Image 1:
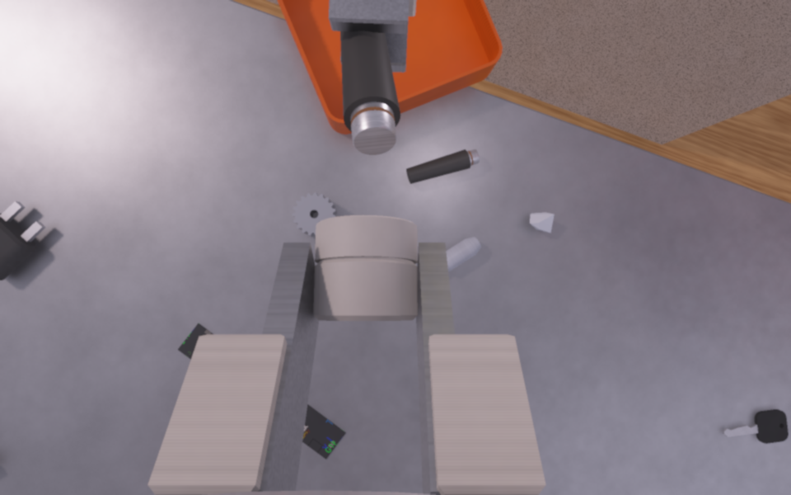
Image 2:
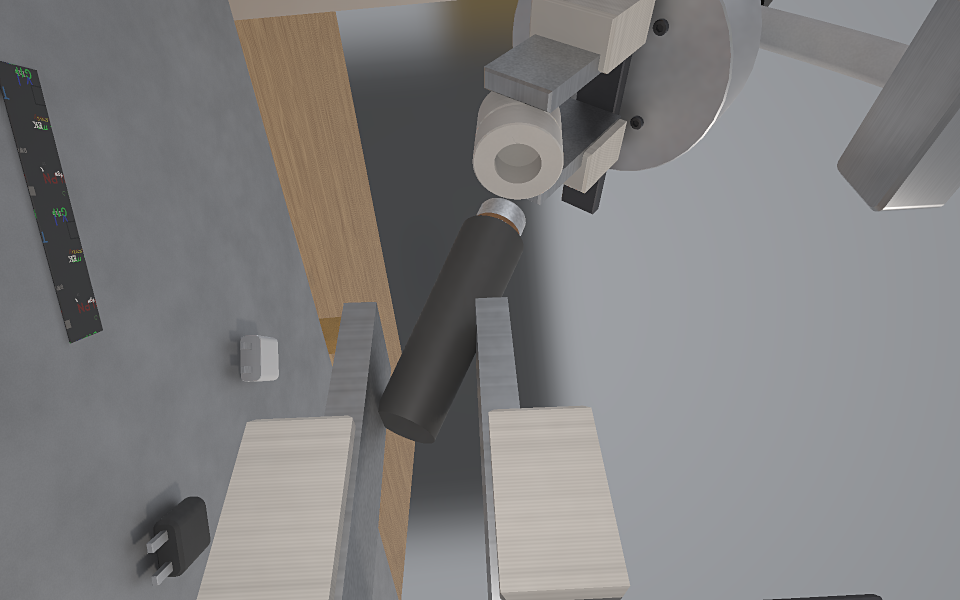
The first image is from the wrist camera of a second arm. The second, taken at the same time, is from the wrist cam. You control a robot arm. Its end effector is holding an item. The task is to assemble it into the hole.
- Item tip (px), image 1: (375, 141)
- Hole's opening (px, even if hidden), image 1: (366, 226)
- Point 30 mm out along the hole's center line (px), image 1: (368, 116)
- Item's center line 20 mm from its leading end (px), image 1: (368, 88)
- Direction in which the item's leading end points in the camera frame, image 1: [0.11, 0.90, -0.43]
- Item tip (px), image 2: (503, 215)
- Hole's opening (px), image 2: (517, 164)
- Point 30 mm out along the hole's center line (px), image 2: (515, 236)
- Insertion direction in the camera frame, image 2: [0.06, -0.76, 0.64]
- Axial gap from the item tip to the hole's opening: 24 mm
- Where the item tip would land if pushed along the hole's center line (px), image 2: (506, 158)
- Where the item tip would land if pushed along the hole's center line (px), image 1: (374, 228)
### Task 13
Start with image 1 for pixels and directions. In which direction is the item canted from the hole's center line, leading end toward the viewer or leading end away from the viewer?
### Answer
Toward
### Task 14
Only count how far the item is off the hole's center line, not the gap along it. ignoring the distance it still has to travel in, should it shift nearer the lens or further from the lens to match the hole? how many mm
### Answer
nearer the lens, 3 mm
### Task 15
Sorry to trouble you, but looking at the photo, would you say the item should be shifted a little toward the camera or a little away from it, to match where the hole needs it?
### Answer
toward
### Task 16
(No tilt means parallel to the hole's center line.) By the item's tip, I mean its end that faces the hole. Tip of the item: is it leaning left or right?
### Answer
Right.
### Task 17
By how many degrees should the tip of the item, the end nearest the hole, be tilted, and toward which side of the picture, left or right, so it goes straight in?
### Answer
5° to the left
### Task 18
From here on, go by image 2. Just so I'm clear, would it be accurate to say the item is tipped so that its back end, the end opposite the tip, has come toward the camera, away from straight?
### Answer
No
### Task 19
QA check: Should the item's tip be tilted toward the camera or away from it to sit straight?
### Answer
The tip should be tilted 7° away from the camera.
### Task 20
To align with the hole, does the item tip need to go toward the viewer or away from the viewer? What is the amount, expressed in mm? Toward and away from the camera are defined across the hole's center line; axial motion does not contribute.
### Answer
2 mm away
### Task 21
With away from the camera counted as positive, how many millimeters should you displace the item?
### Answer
2 mm
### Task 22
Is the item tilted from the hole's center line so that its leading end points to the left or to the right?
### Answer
Right
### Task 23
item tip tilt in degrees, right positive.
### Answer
17
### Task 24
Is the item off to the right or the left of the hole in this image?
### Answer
The left
